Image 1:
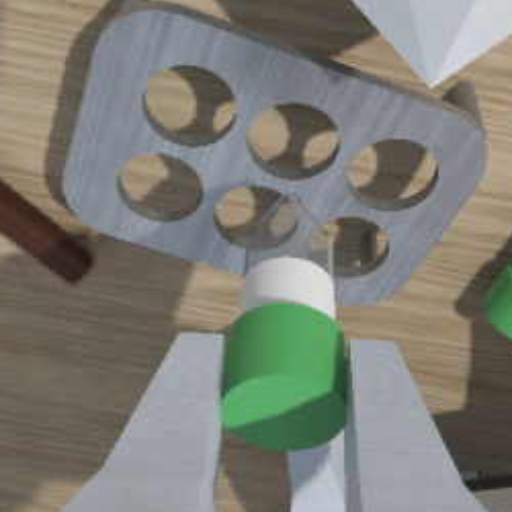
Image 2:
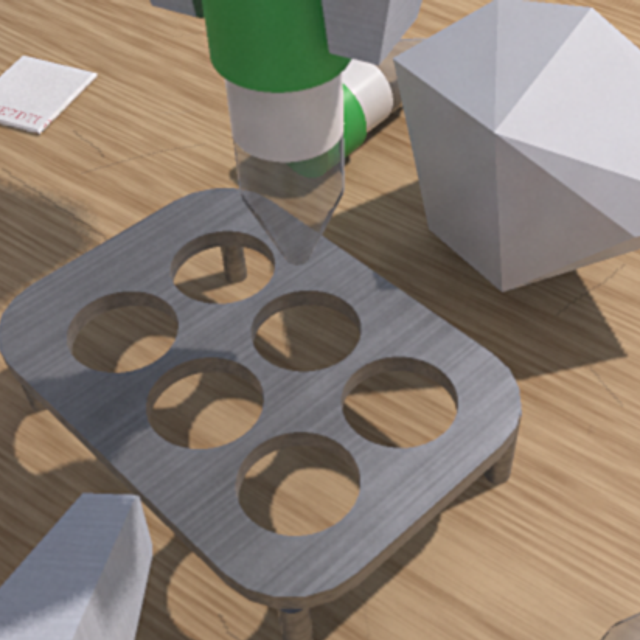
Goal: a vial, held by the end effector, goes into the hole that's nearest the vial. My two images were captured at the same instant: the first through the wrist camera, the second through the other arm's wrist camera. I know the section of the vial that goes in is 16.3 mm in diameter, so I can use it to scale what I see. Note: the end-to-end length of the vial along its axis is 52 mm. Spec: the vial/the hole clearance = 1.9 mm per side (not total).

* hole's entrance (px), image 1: [293, 143]
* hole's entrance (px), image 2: [306, 329]
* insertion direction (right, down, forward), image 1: [0.07, -0.69, 0.72]
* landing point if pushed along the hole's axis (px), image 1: [293, 146]
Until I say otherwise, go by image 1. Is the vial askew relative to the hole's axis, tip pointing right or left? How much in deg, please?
0°
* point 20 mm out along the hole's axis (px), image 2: [299, 247]
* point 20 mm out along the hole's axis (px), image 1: [290, 201]
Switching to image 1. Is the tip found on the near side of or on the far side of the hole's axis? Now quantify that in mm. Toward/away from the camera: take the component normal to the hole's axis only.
0.8 mm to the far side
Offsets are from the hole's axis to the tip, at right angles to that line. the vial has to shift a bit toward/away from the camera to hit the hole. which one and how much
toward, 0.8 mm
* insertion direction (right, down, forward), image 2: [0.00, 0.61, 0.79]
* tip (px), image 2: [297, 256]
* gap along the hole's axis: 18.5 mm
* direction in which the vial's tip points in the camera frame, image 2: [-0.01, 0.61, 0.79]
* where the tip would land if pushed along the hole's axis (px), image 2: [304, 332]
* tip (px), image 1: [290, 200]
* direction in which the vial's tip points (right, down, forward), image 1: [0.06, -0.69, 0.72]
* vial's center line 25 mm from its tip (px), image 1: [287, 288]
